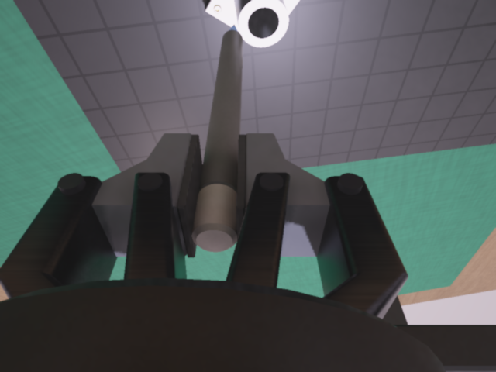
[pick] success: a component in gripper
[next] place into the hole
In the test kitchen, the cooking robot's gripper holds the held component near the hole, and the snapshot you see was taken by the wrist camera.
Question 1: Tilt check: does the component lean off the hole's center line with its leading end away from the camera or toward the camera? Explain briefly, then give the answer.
Leading end at [234, 25]
50 mm back along its center line: [230, 67]
If it were straight, that would be at [243, 87]
The difference has a component of 20.6 px toward the camera
At about 2.09 px/mm, that's 20.6 / 2.09 = 9.9 mm
Its back end leans asin(9.9 / 50) = 11° that way, so its leading end points away from the camera
=> Away
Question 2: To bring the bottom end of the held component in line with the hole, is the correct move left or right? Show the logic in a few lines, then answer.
Leading end at [234, 25], hole at [263, 23]
Gap along the axis ≈ 0.2 mm
Pushed straight in, it lands at [234, 25]
Its miss has a component of 29.2 px left
Scale that way ≈ 1.98 px/mm
Offset = 29.2 / 1.98 = 14.7 mm
=> Right
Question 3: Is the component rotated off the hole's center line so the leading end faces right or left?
Right
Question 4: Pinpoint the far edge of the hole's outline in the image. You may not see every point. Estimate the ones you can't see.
[265, 38]
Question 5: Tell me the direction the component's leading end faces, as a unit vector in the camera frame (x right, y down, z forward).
[0.00, -0.69, 0.72]
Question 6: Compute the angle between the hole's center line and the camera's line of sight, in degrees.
29 degrees
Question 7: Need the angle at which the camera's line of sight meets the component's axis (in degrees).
18 degrees
